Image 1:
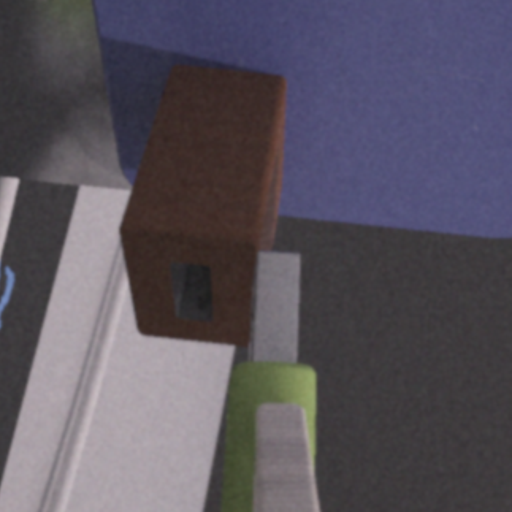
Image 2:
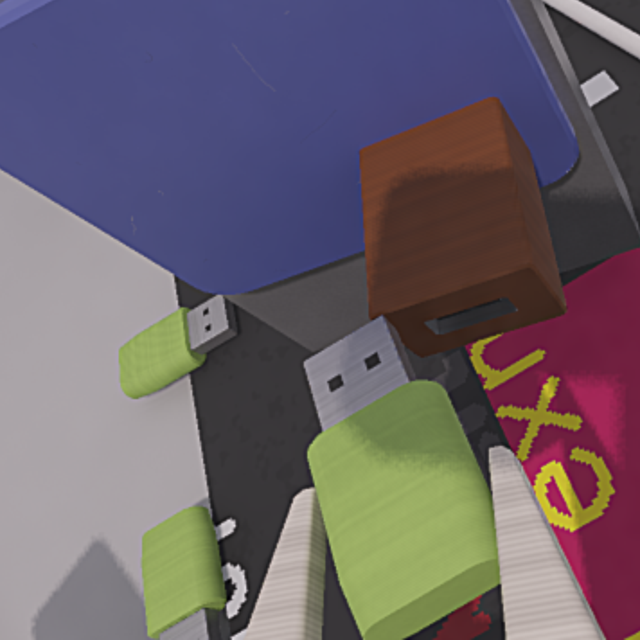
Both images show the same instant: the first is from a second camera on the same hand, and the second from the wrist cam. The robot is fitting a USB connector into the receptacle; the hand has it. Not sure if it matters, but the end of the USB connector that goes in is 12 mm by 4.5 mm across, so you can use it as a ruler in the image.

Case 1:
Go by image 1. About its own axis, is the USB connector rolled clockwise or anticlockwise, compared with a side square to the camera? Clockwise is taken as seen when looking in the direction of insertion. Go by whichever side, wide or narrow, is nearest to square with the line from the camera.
clockwise

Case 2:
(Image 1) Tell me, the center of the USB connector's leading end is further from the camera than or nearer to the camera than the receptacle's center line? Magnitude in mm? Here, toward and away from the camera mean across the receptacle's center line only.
14.5 mm nearer

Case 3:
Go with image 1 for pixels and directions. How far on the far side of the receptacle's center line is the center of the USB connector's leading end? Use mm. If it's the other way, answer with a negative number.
-14.5

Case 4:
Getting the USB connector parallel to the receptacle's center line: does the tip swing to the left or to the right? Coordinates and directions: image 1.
right

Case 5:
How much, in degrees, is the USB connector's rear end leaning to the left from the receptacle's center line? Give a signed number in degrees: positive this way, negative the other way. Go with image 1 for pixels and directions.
-7

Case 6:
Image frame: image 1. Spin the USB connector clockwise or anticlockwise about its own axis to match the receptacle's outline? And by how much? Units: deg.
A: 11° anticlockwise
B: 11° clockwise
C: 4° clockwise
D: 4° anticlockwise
D

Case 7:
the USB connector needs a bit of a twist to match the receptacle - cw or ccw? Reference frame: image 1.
ccw

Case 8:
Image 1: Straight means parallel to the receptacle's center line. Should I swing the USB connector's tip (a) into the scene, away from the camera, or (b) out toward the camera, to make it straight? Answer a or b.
a

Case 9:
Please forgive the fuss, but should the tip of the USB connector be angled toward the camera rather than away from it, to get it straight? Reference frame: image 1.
No
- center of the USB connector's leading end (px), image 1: (274, 268)
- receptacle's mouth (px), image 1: (192, 293)
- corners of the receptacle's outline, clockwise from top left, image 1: (169, 261), (210, 266), (213, 322), (176, 318)
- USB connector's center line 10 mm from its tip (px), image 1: (271, 359)
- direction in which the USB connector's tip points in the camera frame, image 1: [0.02, -0.90, 0.43]
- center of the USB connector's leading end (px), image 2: (350, 345)
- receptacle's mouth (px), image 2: (470, 316)
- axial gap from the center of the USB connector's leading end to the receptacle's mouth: 4.5 mm
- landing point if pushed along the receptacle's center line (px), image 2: (349, 314)
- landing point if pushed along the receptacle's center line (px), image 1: (279, 237)

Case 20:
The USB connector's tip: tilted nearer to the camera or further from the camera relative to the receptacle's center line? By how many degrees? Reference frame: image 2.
12° further

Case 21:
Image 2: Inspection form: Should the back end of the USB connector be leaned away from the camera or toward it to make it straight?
The back end should be leaned 12° away from the camera.

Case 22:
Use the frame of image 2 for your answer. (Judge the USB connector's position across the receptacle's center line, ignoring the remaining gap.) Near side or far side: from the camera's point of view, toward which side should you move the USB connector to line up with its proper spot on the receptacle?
Far side
